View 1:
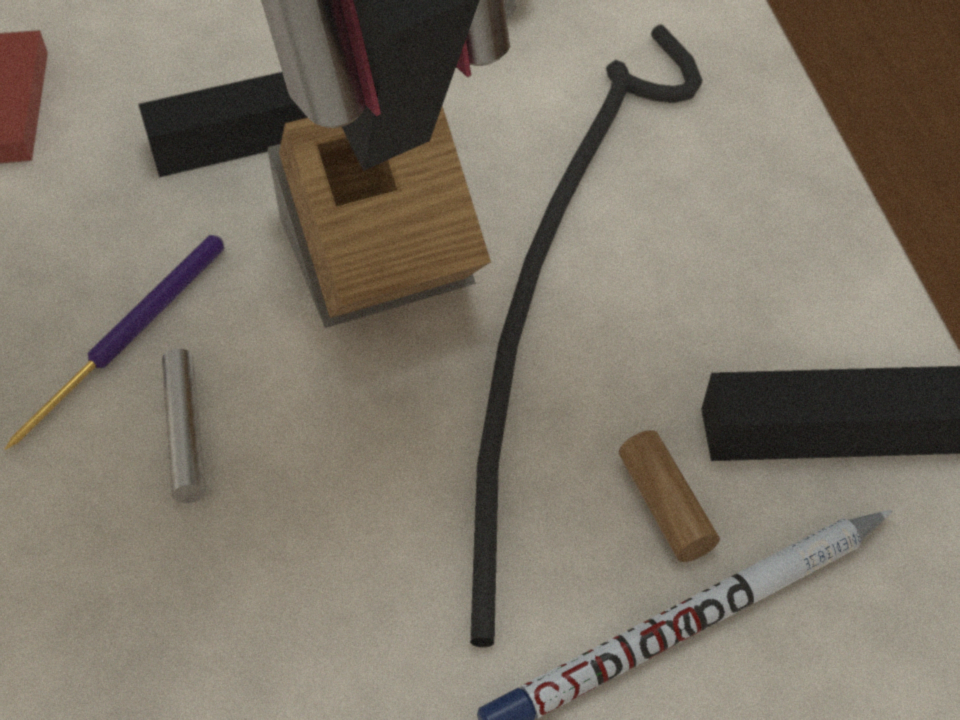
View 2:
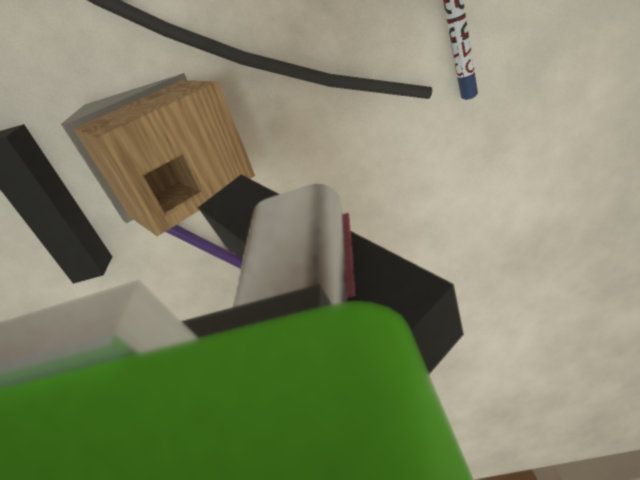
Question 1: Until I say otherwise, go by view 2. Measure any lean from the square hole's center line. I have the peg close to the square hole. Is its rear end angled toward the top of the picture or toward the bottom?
Bottom

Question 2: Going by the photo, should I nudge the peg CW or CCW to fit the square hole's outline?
Nudge it 9° CW.

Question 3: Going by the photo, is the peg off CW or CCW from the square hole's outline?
It's off 9° CCW.

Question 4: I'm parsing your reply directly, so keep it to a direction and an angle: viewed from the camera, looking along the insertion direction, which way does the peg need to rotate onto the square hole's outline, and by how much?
clockwise 9°
